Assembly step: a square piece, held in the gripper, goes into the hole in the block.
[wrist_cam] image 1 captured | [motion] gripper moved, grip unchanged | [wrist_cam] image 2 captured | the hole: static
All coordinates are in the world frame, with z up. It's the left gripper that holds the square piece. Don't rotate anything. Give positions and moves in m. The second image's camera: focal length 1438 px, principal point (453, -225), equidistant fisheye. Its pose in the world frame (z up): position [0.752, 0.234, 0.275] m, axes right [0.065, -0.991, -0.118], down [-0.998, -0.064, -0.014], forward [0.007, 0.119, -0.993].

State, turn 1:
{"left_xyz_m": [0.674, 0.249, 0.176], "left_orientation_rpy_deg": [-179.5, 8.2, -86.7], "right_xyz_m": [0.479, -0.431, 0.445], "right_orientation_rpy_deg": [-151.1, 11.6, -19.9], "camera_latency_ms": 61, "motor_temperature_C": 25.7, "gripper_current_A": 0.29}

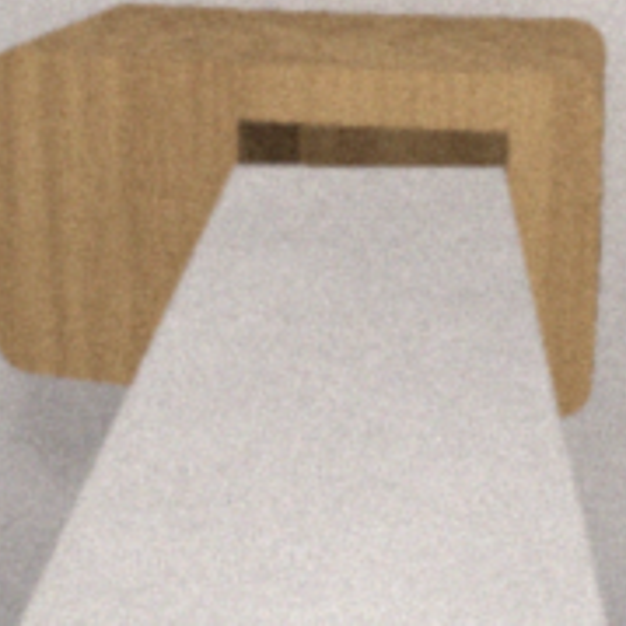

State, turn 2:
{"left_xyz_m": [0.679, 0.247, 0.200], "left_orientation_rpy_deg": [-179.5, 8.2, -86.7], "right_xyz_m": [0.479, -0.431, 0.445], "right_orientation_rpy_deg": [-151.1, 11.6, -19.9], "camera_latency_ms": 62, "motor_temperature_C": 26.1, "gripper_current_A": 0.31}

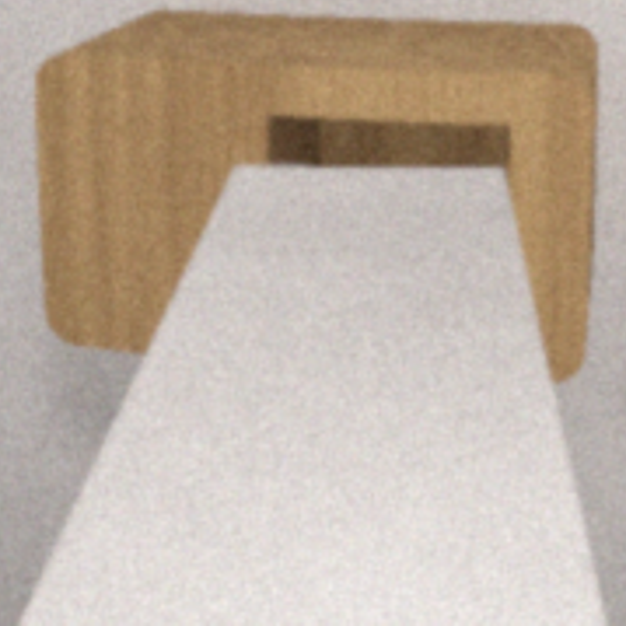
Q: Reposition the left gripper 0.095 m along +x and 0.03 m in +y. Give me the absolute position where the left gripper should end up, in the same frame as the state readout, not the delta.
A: [0.774, 0.277, 0.200]
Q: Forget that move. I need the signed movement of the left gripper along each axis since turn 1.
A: [0.005, -0.002, 0.024]
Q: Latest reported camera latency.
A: 62 ms
